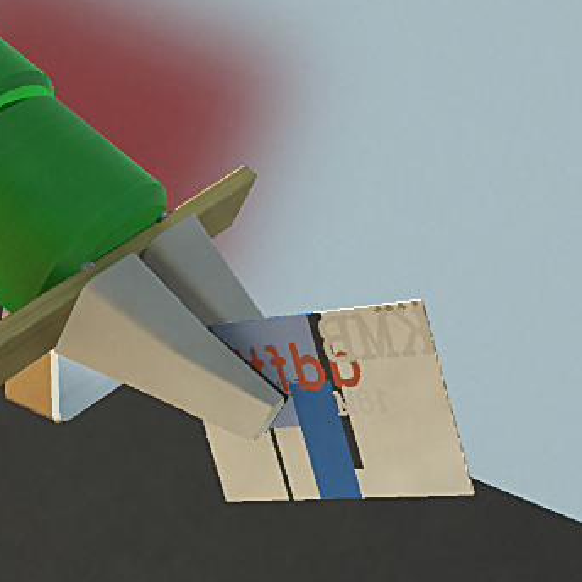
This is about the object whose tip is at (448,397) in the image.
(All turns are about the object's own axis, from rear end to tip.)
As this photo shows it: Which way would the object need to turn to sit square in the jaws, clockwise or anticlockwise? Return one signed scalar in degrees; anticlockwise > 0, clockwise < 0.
7.2

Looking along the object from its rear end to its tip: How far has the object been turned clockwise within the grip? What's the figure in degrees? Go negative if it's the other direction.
-7.2

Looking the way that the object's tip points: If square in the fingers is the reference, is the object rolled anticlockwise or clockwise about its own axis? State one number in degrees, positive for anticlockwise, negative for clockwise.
7.2
